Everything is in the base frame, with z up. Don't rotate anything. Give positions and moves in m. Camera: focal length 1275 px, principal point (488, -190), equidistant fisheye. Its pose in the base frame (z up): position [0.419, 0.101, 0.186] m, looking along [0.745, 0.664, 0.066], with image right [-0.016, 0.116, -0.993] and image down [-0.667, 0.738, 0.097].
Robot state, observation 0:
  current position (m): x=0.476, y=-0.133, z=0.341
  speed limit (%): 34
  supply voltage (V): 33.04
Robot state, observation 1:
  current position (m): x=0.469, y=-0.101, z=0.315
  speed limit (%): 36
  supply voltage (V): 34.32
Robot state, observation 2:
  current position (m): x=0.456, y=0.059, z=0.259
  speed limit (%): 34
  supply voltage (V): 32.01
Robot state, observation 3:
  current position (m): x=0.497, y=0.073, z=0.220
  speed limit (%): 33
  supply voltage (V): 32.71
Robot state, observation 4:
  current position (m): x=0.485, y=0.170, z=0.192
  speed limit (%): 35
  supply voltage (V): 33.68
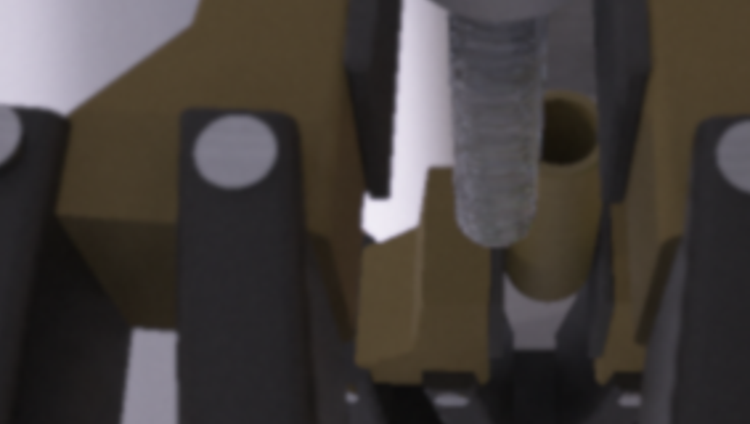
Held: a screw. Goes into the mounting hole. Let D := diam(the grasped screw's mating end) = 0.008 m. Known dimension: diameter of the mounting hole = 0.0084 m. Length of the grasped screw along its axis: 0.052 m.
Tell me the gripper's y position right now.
0.170
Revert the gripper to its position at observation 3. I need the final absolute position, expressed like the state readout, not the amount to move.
x=0.497, y=0.073, z=0.220
